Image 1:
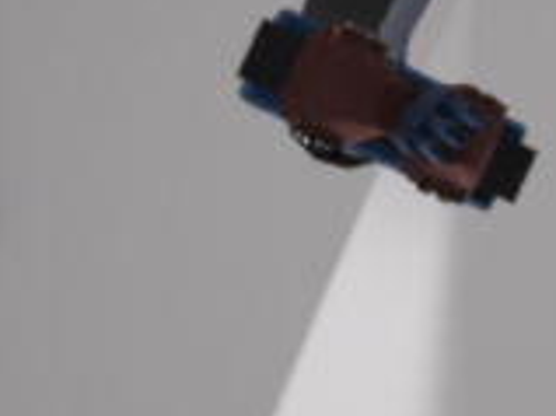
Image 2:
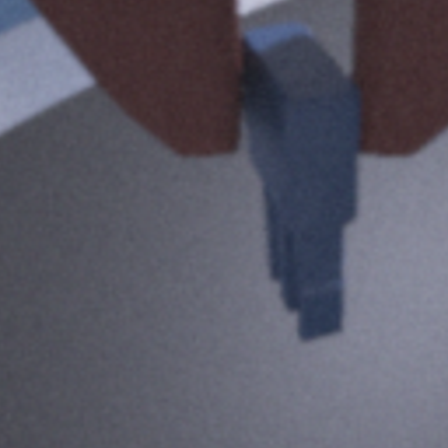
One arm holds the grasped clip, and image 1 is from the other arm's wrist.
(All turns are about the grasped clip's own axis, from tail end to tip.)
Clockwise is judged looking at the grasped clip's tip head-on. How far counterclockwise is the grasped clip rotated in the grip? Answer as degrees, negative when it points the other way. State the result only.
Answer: -19.2
